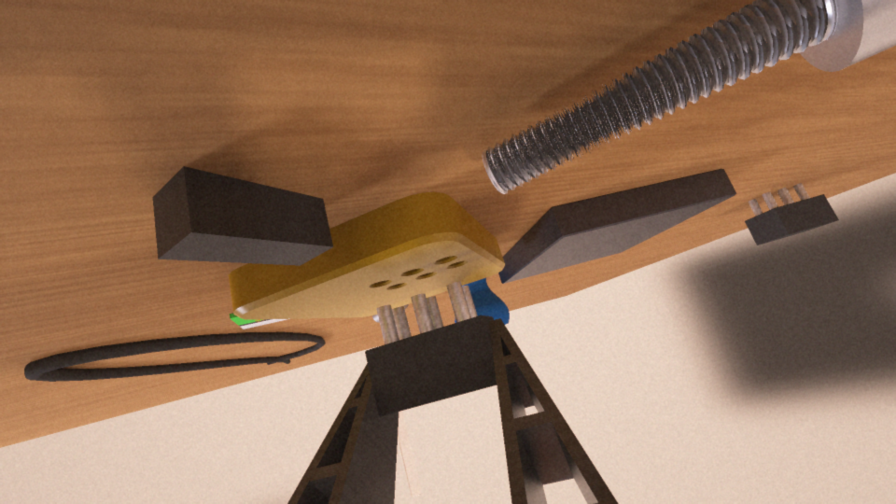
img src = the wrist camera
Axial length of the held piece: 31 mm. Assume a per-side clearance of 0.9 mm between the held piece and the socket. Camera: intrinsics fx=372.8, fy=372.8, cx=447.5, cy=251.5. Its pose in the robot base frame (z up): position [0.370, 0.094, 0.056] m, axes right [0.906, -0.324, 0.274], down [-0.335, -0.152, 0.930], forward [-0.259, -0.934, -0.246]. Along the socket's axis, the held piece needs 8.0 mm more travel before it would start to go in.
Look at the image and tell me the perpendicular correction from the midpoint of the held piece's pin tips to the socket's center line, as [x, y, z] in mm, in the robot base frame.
[0.1, -1.5, 0.0]
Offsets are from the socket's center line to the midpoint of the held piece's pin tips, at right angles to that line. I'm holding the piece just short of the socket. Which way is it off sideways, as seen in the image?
Left.
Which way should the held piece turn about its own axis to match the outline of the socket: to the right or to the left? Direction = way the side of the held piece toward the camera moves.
Left
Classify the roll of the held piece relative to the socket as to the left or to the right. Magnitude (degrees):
Right, 5.1°
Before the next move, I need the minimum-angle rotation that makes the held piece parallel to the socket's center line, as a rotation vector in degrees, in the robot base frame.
[0, 0, 0]
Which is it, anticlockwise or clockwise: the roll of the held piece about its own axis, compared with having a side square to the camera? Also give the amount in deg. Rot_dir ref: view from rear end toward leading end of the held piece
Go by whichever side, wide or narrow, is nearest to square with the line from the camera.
Anticlockwise, 16.0°
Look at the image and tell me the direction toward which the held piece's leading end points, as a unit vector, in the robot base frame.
[0.00, 0.00, -1.00]
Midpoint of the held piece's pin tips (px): [423, 296]
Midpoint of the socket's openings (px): [419, 274]
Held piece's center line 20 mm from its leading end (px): [440, 357]
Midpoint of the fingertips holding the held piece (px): [442, 354]
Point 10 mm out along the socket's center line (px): [427, 302]
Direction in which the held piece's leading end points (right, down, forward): [-0.27, -0.93, 0.25]
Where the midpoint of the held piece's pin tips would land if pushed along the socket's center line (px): [417, 273]
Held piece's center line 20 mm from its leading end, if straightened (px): [440, 357]
